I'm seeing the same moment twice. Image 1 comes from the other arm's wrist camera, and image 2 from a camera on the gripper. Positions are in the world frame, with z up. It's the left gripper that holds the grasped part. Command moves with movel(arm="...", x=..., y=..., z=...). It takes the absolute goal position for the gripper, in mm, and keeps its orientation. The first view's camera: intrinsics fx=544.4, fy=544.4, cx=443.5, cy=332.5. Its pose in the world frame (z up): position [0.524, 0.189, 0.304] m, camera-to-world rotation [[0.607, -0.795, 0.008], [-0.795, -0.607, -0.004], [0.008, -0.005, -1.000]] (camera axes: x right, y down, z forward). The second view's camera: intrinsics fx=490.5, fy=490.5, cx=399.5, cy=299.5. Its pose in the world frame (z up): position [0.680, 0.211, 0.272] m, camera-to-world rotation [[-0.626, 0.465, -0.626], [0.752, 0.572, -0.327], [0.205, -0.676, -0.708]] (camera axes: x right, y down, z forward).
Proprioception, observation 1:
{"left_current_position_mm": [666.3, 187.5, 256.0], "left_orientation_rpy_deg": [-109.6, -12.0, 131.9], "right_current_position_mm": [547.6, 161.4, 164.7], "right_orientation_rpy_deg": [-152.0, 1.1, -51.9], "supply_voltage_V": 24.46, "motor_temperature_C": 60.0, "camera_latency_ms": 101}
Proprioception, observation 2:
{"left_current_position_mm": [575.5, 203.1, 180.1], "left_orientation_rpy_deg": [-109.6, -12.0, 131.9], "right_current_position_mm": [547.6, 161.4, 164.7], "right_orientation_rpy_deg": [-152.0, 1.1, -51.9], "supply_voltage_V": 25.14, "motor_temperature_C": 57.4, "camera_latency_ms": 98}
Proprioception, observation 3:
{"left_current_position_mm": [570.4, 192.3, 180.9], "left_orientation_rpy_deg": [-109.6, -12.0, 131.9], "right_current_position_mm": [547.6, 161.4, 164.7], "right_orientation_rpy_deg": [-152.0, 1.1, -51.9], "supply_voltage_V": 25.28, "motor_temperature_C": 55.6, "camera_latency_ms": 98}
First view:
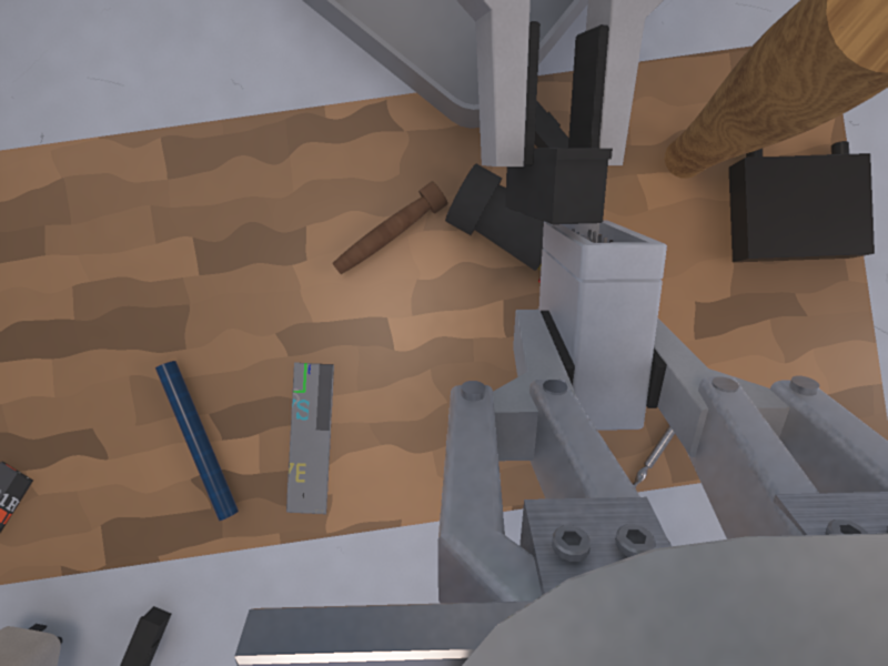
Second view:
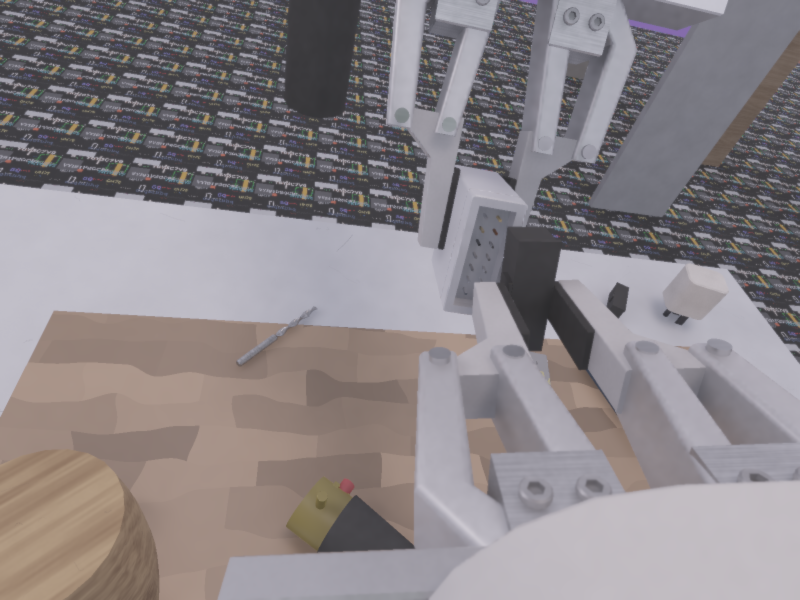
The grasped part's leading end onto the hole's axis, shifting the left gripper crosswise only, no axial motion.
movel(arm="left", x=576.5, y=183.2, z=182.9)

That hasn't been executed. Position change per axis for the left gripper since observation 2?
[-5.1, -10.8, 0.8]
